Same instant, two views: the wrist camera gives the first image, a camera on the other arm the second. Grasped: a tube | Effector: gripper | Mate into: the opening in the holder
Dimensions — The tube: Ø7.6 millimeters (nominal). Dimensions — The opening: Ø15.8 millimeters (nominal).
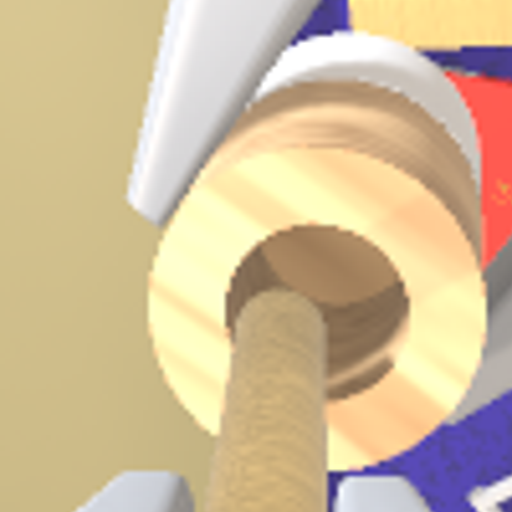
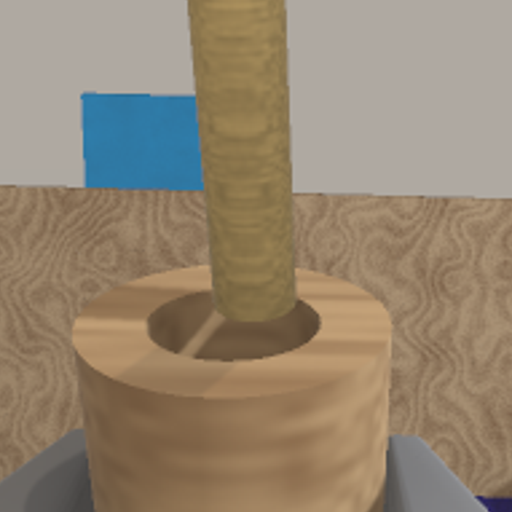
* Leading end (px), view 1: [280, 333]
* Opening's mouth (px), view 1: [317, 314]
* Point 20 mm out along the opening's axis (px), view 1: [299, 391]
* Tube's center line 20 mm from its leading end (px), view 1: [275, 397]
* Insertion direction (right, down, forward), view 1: [0.00, -0.39, 0.92]
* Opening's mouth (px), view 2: [233, 322]
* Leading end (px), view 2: [255, 301]
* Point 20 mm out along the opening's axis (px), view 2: [224, 94]
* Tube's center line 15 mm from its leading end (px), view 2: [245, 142]
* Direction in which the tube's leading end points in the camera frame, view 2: [0.00, 0.81, 0.59]
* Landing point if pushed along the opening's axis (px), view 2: [255, 309]
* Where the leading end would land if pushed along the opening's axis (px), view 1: [281, 330]
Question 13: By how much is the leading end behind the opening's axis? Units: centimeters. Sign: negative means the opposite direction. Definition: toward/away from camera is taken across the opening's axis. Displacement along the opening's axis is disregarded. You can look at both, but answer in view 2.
0.28
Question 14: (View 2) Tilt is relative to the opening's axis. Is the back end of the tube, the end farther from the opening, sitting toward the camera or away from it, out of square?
Toward the camera
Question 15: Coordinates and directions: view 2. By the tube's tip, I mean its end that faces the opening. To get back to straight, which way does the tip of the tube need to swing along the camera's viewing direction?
Toward the camera
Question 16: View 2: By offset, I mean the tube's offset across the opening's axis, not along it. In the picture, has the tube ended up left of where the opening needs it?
No
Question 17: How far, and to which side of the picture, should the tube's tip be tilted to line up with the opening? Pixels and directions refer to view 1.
3° to the right
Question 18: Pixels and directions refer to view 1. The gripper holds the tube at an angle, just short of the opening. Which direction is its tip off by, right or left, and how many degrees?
Left, 3 degrees
